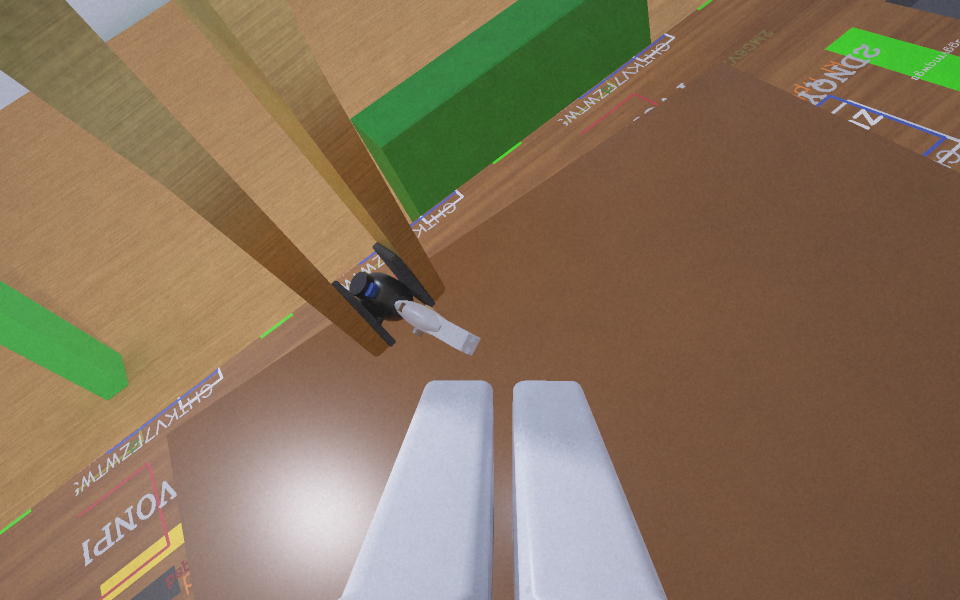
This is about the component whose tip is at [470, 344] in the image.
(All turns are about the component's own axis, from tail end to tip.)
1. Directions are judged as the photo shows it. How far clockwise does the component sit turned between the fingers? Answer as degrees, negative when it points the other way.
-18
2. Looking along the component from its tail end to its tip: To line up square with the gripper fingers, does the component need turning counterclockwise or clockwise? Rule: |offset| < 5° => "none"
Counterclockwise
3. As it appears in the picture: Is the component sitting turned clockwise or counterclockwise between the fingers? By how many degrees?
18° counterclockwise
